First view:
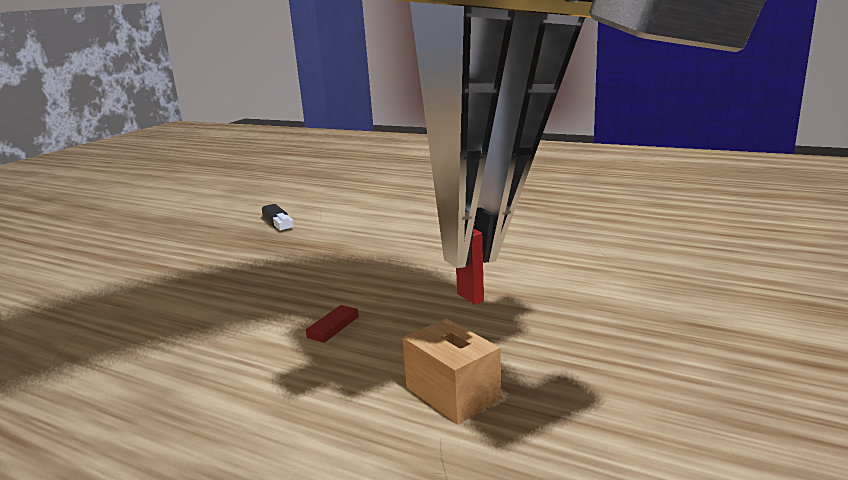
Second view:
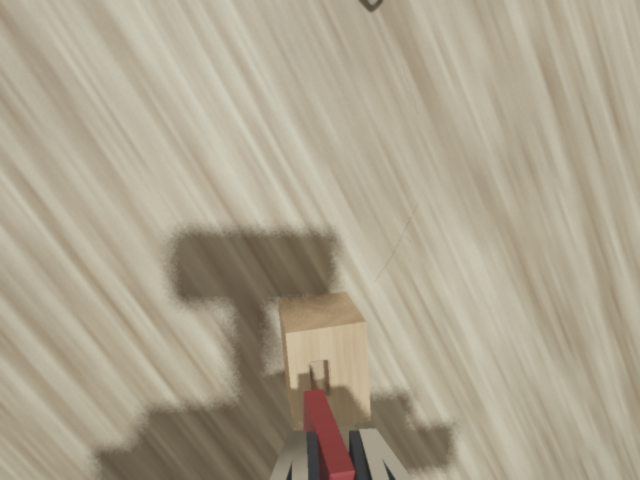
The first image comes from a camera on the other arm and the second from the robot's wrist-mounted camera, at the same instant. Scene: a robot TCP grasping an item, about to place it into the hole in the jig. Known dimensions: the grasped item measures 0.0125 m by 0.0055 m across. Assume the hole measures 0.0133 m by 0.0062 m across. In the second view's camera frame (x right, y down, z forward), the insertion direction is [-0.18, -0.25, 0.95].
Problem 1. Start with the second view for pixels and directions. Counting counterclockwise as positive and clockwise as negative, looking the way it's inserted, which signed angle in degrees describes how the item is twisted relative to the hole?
-4.6°
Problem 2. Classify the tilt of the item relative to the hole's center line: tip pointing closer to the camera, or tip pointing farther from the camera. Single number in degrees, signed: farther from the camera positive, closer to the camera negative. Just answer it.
1.4
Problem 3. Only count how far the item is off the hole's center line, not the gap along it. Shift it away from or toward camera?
Away
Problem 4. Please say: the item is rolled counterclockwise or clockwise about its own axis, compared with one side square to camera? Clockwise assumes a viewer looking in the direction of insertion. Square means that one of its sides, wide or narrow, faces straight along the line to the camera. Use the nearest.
Clockwise
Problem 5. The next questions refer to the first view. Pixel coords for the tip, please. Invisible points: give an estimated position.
(470, 298)
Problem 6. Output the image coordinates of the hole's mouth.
(456, 339)
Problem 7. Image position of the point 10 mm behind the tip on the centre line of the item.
(469, 277)
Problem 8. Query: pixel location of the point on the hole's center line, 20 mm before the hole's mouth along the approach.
(454, 299)
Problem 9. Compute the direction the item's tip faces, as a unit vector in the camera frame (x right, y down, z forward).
[0.06, 0.91, 0.40]
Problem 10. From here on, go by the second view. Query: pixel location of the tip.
(313, 409)
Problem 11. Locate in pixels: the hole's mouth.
(320, 380)
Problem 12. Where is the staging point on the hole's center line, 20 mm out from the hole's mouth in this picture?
(333, 419)
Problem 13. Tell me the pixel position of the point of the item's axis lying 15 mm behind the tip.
(324, 445)
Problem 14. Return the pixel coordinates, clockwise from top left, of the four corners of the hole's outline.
(309, 363), (328, 360), (330, 396), (312, 400)
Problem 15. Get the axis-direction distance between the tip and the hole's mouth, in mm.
20
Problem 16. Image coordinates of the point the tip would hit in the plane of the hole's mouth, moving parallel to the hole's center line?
(302, 370)
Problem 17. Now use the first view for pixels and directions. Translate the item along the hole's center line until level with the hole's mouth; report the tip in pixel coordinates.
(472, 339)
